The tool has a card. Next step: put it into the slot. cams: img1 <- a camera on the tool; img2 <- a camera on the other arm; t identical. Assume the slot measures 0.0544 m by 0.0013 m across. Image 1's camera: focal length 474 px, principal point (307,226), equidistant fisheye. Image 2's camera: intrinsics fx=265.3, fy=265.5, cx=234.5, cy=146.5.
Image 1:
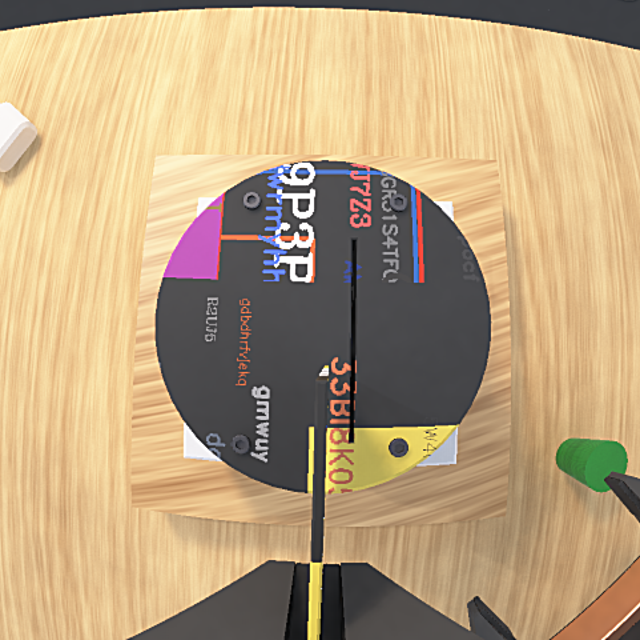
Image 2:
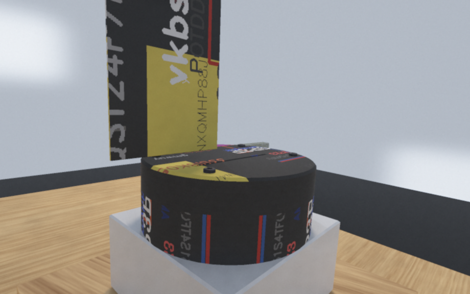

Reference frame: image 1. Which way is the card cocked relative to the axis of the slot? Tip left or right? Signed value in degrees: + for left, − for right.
-1

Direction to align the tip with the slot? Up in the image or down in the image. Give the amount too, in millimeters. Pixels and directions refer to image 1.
Up, 33.7 mm

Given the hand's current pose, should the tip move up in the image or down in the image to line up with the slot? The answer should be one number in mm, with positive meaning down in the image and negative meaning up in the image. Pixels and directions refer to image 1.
-33.7

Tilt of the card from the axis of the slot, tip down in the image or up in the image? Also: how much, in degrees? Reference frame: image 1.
0°
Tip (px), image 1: (324,470)
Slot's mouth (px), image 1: (353,339)
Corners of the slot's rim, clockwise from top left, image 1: (351,243), (356,243), (353,438), (348,438)
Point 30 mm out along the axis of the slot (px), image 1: (362,333)
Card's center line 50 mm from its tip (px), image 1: (320,542)
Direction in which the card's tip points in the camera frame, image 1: [0.04, 0.28, 0.96]
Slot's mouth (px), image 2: (234,159)
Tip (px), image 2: (172,153)
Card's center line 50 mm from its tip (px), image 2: (172,36)
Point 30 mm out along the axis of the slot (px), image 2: (237,101)
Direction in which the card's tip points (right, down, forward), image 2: [-0.04, 0.99, 0.14]
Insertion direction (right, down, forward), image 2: [-0.05, 0.99, 0.15]
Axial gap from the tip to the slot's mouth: 5.2 mm
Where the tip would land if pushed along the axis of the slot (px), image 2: (172,165)
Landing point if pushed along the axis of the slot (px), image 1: (324,466)
